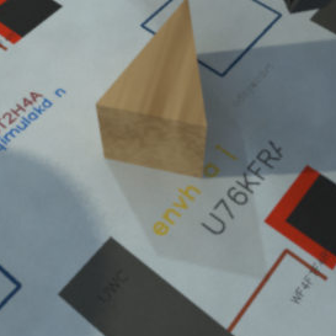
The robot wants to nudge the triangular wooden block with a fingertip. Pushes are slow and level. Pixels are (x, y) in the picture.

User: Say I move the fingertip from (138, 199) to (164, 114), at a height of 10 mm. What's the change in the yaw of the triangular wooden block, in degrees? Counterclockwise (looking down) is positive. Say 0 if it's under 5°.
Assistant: 0

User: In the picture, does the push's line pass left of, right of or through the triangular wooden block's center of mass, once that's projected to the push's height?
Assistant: Through it

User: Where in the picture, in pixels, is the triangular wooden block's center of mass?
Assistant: (164, 100)

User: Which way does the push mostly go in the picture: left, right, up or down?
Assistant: up
